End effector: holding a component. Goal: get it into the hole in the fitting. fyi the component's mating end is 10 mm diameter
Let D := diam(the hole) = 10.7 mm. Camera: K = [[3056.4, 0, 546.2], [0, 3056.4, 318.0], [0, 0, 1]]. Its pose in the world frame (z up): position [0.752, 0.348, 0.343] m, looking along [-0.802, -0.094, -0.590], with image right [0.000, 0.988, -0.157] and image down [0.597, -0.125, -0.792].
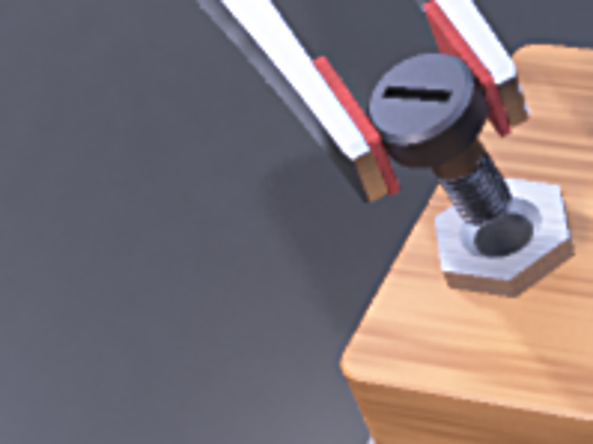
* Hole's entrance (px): (500, 227)
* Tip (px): (486, 204)
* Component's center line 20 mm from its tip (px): (442, 133)
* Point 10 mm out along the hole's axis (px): (486, 187)
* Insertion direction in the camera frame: [0.24, 0.66, 0.71]
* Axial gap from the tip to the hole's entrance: 6.1 mm
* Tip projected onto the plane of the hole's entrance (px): (495, 228)

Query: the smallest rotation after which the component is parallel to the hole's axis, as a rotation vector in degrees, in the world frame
[-7, -5, 1]

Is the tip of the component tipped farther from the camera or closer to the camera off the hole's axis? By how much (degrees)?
3 degrees farther

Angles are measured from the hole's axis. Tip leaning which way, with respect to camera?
Away from the camera.

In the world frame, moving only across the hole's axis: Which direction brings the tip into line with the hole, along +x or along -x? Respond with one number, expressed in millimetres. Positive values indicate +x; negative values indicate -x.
0.0

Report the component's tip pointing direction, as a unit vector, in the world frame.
[-0.26, 0.21, -0.94]

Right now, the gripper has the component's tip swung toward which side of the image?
Right

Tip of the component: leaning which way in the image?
Right

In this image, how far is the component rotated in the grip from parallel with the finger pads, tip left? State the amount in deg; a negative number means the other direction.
-9
